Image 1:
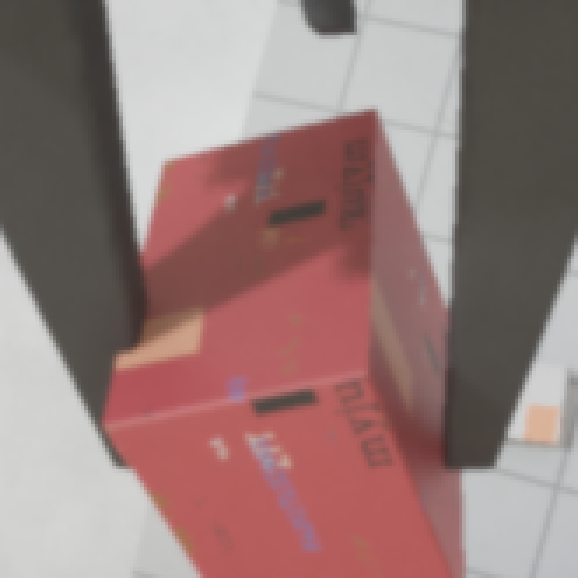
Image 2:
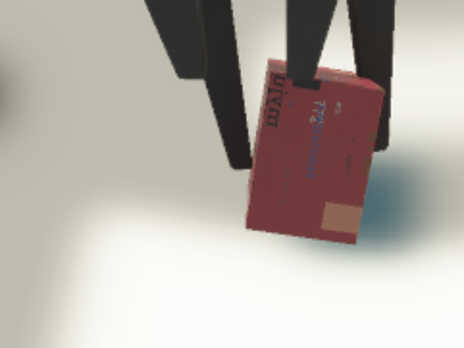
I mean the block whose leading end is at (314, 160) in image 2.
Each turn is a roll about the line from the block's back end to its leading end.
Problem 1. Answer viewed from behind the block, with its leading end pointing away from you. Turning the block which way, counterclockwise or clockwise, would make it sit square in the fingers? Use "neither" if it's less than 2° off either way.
Clockwise
